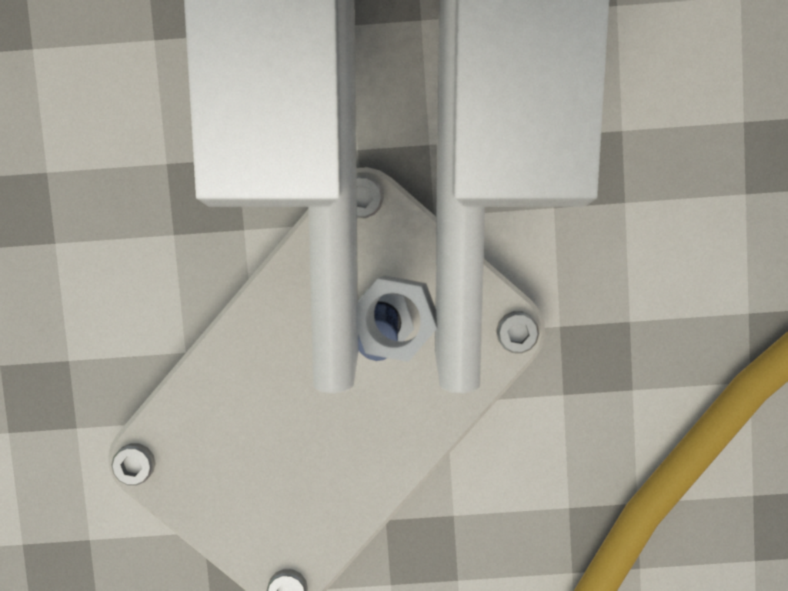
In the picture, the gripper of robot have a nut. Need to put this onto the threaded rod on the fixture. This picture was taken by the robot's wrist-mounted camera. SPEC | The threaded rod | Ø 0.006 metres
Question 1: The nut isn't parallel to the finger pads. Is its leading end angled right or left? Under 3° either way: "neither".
right
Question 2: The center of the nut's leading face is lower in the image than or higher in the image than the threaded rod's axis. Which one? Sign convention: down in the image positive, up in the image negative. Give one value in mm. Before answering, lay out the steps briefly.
Leading end at (399, 315), threaded rod at (376, 340)
Gap along the axis ≈ 6.0 mm
Pushed straight on, it lands at (399, 309)
Its miss has a component of 31.2 px up in the image
Scale that way ≈ 7.15 px/mm
Offset = 31.2 / 7.15 = 4.4 mm
So: -4.4
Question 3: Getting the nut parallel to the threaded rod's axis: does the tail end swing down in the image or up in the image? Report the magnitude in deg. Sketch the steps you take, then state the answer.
Leading end at (399, 315)
10 mm back along its center line: (386, 326)
If it were straight, that would be at (399, 326)
The difference has a component of 0.2 px down in the image
At about 8.33 px/mm, that's 0.2 / 8.33 = 0.0 mm
Its tail end leans asin(0.0 / 10) = 0° that way
So: 0°
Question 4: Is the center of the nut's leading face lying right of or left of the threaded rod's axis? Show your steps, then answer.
Leading end at (399, 315), threaded rod at (376, 340)
Gap along the axis ≈ 6.0 mm
Pushed straight on, it lands at (399, 309)
Its miss has a component of 23.3 px right
Scale that way ≈ 7.22 px/mm
Offset = 23.3 / 7.22 = 3.2 mm
So: right
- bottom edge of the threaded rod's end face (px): (376, 361)
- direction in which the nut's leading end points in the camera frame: [0.17, -0.11, 0.98]
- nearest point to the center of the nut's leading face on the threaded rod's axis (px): (375, 347)
